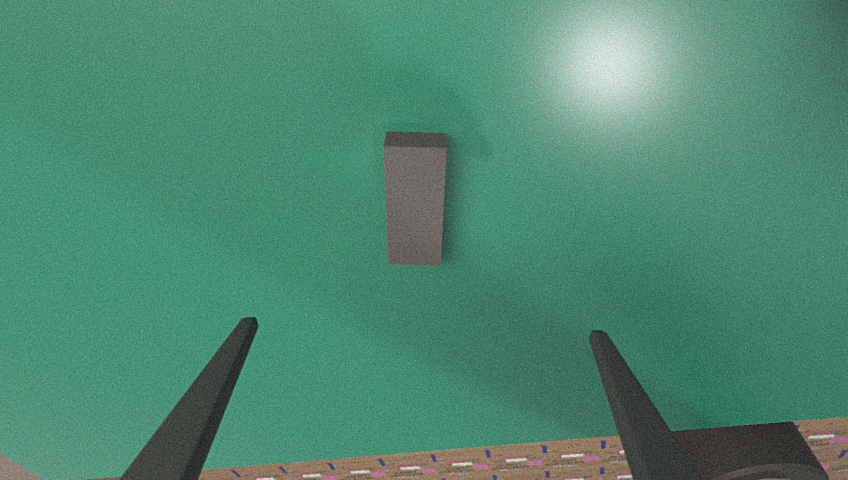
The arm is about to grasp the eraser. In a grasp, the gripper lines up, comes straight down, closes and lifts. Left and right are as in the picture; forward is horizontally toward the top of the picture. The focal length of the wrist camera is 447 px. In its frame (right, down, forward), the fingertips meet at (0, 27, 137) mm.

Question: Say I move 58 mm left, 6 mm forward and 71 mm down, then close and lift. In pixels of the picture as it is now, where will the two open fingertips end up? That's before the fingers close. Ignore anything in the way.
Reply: (171, 181) and (411, 189)

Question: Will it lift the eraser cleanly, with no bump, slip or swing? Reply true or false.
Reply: false

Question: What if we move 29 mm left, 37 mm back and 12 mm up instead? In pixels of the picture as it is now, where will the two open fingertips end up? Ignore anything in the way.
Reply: (186, 417) and (486, 429)

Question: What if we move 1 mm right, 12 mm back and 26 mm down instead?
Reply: (290, 290) and (567, 300)
